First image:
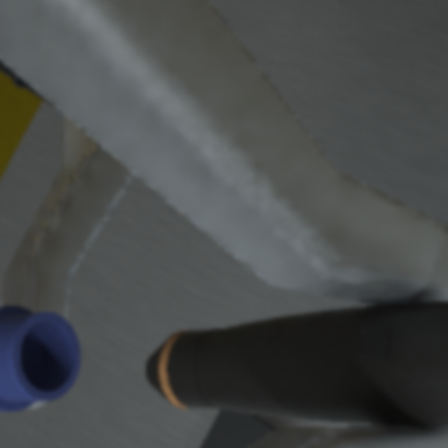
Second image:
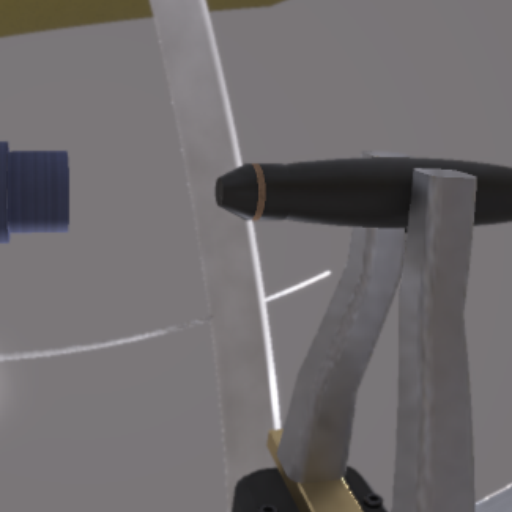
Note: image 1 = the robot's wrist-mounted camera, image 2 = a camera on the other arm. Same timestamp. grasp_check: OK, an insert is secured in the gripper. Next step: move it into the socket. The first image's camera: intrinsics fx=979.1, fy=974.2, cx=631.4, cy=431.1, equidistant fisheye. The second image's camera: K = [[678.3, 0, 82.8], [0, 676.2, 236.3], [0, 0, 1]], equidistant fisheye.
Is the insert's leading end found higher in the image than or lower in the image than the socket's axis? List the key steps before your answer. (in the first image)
Tip at (158, 370), socket at (47, 356)
Gap along the axis ≈ 24.3 mm
Pushed straight in, it lands at (43, 373)
Its miss has a component of 17.3 px toward the bottom of the picture
Scale that way ≈ 7.28 px/mm
Offset = 17.3 / 7.28 = 2.4 mm
So: lower

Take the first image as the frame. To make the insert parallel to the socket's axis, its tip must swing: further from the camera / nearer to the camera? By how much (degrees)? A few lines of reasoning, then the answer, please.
Tip at (158, 370)
30 mm back along its center line: (354, 365)
If it were straight, that would be at (354, 365)
The difference has a component of 0.0 px nearer to the camera
At about 5.49 px/mm, that's 0.0 / 5.49 = 0.0 mm
Its rear end leans asin(0.0 / 30) = 0° that way
So: 0°

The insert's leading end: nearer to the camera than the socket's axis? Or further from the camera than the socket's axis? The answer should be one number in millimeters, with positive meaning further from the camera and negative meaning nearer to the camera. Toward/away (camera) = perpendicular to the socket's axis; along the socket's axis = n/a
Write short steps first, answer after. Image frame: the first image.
The first image: tip at (158, 370), socket at (47, 356)
The second image: tip at (219, 191), socket at (67, 191)
Let g be the gap along the axis, d the offset away from the first image's camera, and s the offset downward in the first image
s ≈ 2.4 mm
In the first image it looks 13.9 mm out along the axis: 0.6 g + 0.8 d - 0.01 s = 13.9
In the second image it looks 24.2 mm out along the axis: 1.0 g + 0.01 d - 0.05 s = 24.2
Solving: g = 24.3 mm, d = -0.8 mm
So: -0.8
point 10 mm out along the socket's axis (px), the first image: (91, 354)
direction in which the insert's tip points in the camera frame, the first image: [-0.94, -0.02, 0.33]
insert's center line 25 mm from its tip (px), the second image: (358, 192)
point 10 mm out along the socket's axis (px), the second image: (132, 191)
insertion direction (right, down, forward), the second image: [-1.00, 0.01, -0.08]
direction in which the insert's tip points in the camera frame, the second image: [-1.00, 0.01, -0.08]
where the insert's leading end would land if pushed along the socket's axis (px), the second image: (66, 192)

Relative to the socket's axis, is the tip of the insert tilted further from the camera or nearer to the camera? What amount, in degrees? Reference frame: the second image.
0°

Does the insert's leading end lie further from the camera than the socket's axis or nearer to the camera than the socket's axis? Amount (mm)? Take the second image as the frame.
further, 2.5 mm
